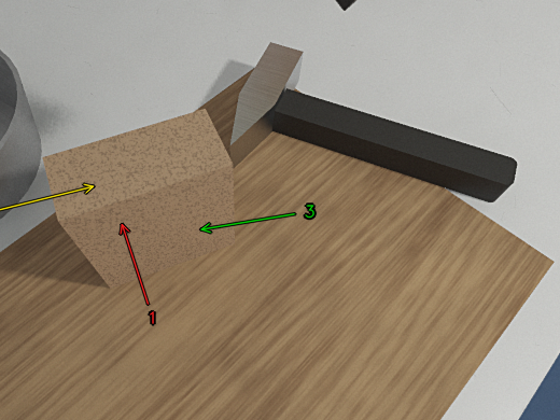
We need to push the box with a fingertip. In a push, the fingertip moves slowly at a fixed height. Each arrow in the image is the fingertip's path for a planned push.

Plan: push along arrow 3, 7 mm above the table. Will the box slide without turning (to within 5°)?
Yes.
